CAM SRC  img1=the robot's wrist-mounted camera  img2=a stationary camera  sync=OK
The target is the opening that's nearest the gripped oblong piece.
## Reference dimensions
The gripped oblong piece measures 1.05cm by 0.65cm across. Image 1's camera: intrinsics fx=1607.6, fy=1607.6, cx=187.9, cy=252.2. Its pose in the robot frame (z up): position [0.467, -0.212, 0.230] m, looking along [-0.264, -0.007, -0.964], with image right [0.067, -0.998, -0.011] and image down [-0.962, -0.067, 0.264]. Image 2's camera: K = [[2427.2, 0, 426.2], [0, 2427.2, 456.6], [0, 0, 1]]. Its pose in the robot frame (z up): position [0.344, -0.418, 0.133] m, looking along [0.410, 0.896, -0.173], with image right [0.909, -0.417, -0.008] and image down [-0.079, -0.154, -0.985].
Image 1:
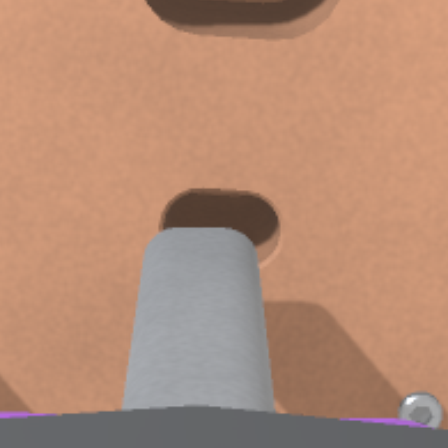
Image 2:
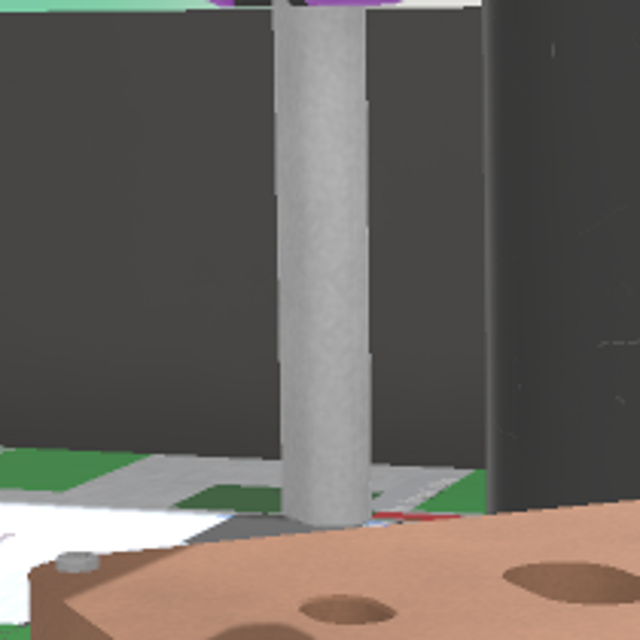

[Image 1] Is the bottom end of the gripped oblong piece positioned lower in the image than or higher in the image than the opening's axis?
Lower

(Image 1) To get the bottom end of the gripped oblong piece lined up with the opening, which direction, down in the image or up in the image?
Up

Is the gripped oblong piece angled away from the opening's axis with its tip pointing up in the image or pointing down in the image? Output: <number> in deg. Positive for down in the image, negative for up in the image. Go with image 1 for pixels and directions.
0

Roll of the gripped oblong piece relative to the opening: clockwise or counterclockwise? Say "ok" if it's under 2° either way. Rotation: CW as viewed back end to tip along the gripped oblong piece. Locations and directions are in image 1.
Counterclockwise

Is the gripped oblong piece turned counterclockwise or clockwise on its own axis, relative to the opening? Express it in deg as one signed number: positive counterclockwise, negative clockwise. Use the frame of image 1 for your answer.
3

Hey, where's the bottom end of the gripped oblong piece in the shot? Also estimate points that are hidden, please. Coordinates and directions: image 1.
[200, 260]

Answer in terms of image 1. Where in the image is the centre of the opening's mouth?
[221, 230]

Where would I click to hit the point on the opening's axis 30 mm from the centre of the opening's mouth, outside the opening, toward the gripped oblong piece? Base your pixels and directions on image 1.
[225, 326]

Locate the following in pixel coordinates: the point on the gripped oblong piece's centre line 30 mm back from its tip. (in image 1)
[199, 370]

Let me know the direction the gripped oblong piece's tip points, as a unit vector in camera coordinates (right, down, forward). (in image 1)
[0.01, -0.26, 0.96]

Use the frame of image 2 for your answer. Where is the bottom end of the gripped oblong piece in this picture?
[326, 519]

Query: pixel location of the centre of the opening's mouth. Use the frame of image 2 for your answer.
[345, 609]

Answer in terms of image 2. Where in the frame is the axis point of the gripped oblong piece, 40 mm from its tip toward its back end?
[320, 83]

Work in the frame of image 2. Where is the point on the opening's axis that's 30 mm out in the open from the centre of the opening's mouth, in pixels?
[340, 287]

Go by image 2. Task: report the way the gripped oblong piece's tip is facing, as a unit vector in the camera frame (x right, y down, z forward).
[0.01, 0.98, 0.17]

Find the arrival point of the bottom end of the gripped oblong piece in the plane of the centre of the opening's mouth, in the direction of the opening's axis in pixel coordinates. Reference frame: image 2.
[328, 606]

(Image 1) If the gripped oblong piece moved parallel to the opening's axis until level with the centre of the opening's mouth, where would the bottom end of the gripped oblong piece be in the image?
[201, 238]

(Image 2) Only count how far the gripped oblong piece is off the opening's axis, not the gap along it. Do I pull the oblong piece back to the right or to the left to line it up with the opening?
right

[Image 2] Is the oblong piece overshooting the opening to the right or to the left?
left
